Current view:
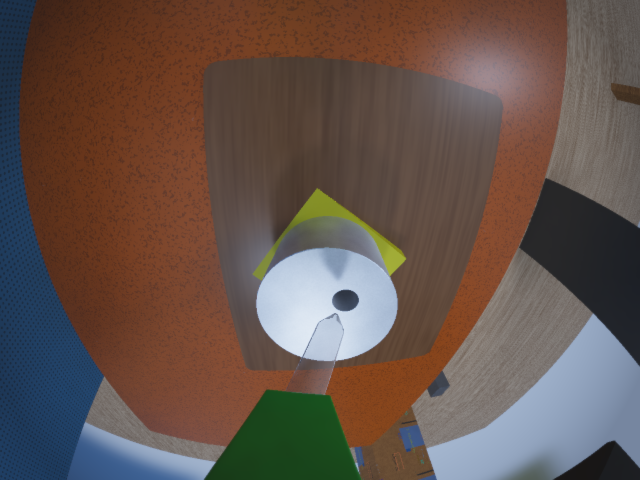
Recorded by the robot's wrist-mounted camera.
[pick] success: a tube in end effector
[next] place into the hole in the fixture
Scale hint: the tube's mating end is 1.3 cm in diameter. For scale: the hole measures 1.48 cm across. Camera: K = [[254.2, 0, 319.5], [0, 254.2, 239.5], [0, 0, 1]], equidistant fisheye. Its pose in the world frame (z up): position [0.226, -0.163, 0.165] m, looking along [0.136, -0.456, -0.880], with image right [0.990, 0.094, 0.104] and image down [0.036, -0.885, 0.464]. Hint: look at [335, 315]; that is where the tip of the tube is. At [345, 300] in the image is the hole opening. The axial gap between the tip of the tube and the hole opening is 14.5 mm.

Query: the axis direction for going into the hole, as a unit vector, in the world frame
[0.15, -0.10, -0.98]
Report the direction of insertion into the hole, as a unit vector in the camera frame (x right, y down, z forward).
[0.04, -0.36, 0.93]
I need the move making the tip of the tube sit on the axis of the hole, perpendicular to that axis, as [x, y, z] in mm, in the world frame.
[5.6, -0.5, 0.9]
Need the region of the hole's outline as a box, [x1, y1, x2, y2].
[331, 289, 358, 311]
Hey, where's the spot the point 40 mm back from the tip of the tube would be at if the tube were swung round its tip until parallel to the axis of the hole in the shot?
[336, 380]
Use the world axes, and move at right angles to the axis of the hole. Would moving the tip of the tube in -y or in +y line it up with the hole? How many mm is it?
-y, 0.5 mm
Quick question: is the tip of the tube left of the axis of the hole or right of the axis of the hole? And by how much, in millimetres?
left, 5.5 mm
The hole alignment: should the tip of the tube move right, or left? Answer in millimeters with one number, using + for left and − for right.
-5.5
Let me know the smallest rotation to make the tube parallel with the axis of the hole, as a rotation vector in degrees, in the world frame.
[1, 13, -1]
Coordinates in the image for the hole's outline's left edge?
[331, 301]
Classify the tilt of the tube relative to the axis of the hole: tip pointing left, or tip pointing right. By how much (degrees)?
right, 12.4 degrees
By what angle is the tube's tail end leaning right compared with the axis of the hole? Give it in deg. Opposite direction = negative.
-12.4
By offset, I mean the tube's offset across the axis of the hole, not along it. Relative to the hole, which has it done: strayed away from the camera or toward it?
toward
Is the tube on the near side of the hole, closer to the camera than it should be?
Yes
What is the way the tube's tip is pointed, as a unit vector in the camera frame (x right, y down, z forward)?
[0.26, -0.32, 0.91]
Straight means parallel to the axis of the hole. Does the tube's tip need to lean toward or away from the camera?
It needs to lean toward the camera.
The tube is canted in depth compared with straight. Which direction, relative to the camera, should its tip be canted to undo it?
Toward the camera
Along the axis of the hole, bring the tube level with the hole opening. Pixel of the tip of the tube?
[335, 299]
